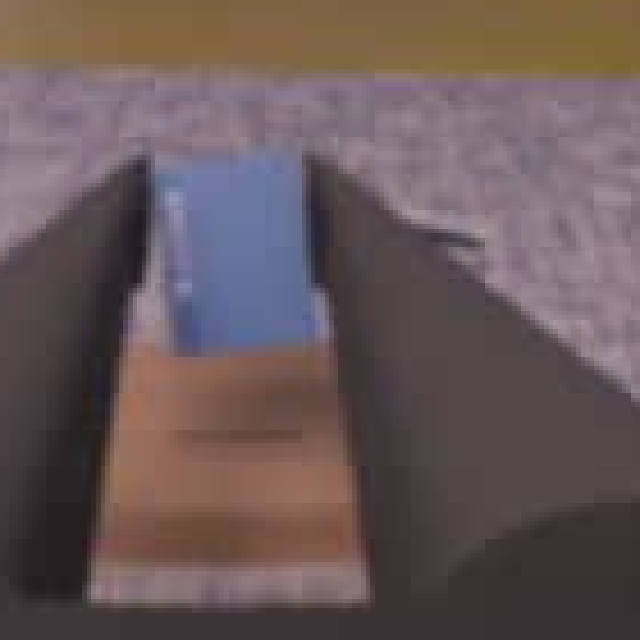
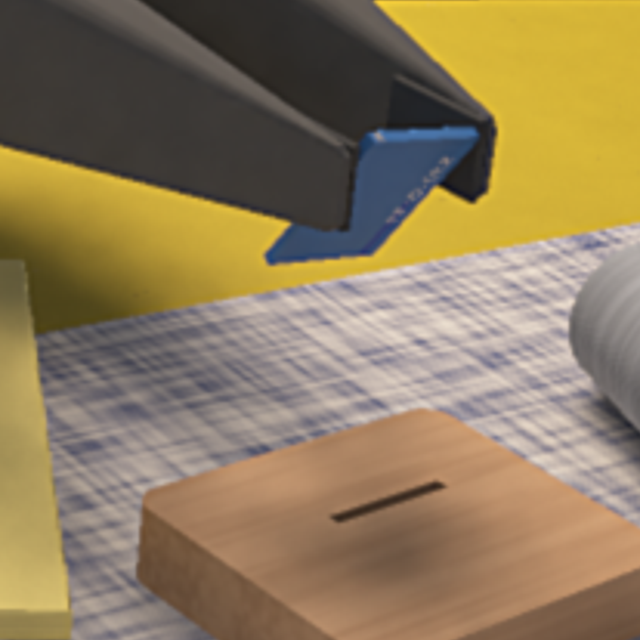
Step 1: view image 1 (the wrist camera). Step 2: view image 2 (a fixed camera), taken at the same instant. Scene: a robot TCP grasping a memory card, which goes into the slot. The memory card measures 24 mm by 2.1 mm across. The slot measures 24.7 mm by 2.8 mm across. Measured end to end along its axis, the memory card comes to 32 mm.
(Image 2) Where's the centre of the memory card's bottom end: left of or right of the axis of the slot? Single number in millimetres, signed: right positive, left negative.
-16.8
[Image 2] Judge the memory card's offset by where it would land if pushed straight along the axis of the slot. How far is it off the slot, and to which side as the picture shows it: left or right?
16.8 mm to the left
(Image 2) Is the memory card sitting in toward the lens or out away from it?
out
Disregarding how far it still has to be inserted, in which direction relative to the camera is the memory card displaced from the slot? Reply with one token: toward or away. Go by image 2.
away
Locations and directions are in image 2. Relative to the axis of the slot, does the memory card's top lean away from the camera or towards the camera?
towards
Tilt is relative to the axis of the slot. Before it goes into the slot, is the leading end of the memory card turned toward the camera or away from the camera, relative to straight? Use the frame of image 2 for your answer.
away
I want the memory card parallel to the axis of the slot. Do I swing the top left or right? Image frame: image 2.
left
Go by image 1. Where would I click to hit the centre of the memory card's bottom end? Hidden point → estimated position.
(247, 348)
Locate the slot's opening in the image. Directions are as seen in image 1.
(240, 436)
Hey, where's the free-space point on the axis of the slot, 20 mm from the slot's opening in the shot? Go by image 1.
(240, 351)
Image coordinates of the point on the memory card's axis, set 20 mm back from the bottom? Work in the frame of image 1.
(230, 228)
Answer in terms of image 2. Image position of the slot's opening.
(389, 501)
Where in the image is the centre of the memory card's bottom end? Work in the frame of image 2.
(318, 256)
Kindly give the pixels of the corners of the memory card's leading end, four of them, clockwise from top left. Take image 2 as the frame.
(262, 256), (366, 246), (372, 256), (267, 266)
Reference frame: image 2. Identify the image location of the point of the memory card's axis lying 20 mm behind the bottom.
(384, 181)
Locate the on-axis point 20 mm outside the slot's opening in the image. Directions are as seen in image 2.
(404, 394)
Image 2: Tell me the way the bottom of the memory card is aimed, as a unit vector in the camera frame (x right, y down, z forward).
[-0.56, 0.53, 0.63]
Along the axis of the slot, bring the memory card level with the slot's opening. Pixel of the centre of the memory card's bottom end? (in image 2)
(296, 443)
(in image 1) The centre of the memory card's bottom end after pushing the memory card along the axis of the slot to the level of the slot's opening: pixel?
(245, 511)
